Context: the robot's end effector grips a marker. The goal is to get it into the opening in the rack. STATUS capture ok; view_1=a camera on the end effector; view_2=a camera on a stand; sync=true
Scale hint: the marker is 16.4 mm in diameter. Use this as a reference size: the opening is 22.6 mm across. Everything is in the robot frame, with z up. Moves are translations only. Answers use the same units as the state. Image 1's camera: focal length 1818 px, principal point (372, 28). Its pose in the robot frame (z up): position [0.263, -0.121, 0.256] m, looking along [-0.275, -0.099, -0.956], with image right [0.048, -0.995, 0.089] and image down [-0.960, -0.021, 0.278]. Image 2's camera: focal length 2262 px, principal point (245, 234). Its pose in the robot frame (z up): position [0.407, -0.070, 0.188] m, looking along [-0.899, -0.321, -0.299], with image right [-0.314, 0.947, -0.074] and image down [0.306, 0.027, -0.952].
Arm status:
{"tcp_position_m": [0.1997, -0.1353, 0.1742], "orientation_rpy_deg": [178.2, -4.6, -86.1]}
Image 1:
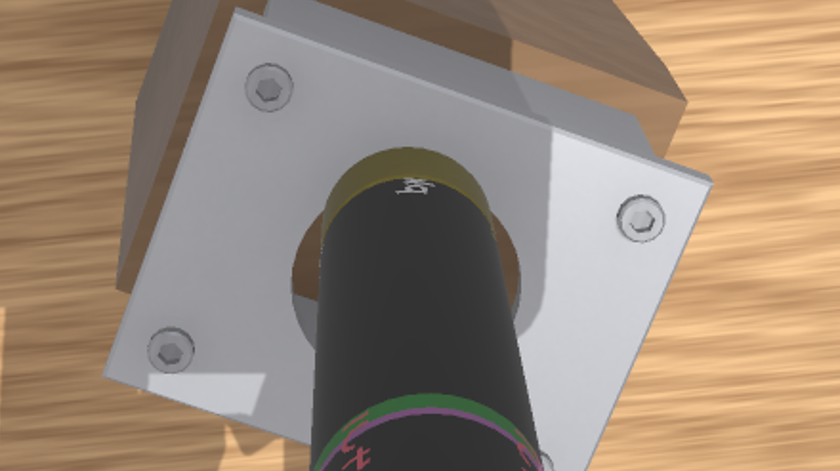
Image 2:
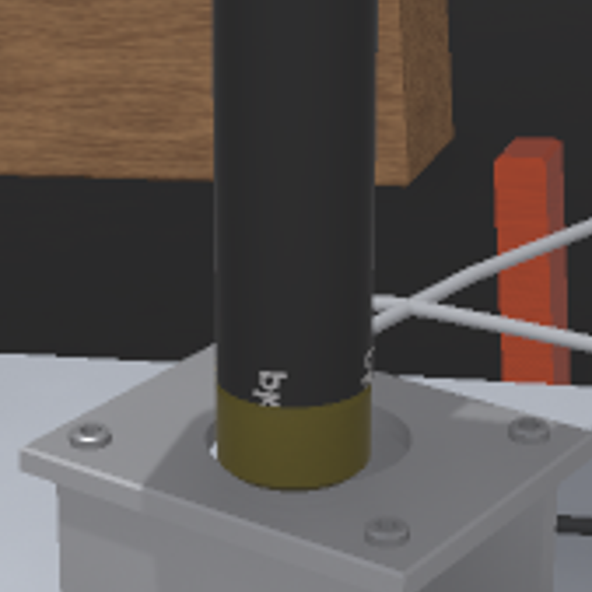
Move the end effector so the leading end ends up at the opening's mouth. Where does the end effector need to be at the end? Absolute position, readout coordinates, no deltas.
[0.1932, -0.1356, 0.1742]
